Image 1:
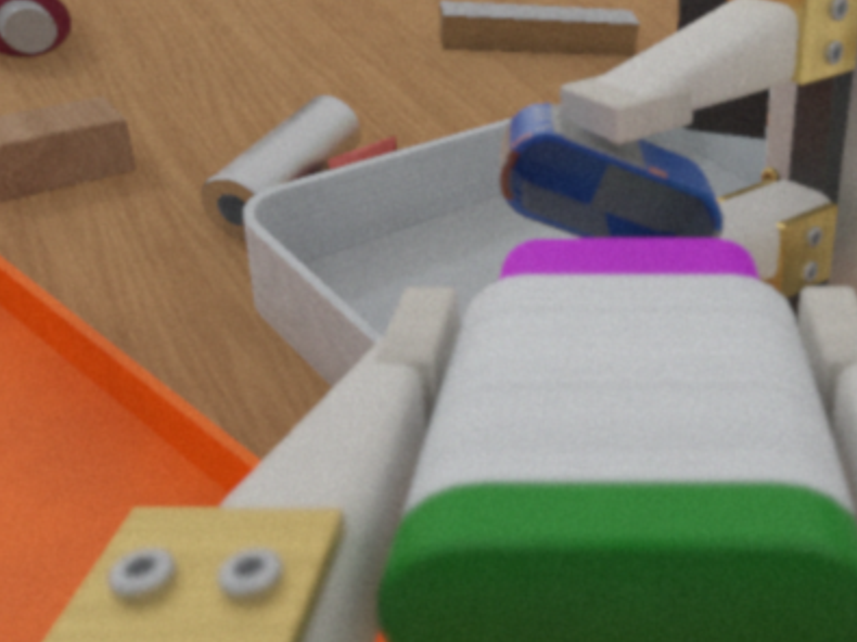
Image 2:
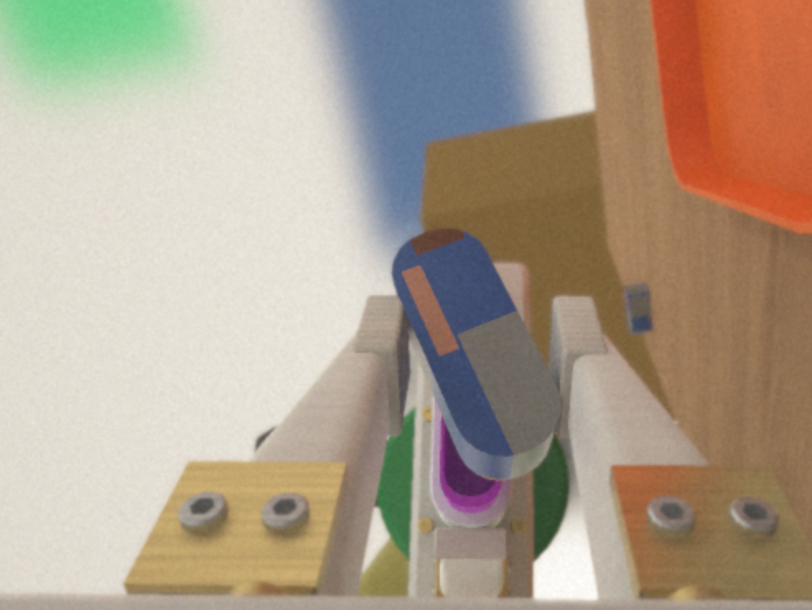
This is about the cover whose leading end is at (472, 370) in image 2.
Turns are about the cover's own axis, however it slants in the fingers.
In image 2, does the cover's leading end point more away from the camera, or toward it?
away
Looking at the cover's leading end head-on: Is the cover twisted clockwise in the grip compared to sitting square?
yes
